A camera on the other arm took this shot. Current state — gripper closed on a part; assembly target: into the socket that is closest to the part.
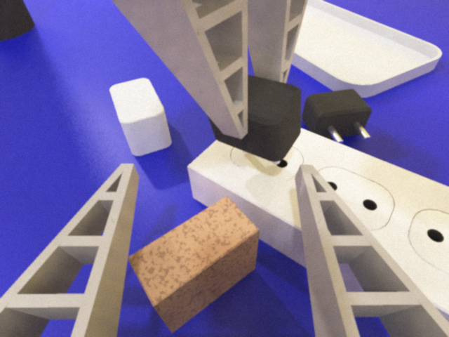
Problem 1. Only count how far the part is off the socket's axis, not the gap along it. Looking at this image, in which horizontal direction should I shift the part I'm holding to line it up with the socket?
To the right.
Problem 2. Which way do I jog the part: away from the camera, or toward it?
away
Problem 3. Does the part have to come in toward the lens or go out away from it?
out
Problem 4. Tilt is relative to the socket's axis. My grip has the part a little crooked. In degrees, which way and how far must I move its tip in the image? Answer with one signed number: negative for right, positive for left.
9°
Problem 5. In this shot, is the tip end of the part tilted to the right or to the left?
It's tilted to the right.
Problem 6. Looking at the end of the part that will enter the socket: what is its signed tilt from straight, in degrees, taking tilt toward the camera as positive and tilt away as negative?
-7°
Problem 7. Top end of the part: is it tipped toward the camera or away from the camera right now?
toward
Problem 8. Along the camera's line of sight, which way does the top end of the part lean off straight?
Toward the camera
